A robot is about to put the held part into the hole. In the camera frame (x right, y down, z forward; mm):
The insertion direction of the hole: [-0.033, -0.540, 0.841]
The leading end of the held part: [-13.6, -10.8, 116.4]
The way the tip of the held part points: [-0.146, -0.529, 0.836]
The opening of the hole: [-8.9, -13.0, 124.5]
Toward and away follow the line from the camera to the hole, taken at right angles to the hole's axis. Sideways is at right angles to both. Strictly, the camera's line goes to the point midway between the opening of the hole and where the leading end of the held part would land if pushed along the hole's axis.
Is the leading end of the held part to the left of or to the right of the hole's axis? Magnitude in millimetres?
5.2 mm left

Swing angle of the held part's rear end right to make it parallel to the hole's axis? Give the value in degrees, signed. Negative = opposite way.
-6

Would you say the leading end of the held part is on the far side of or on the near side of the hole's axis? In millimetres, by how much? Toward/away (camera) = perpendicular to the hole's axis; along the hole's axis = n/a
1.9 mm to the near side

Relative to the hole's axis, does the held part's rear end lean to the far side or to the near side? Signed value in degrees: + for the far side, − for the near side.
-1
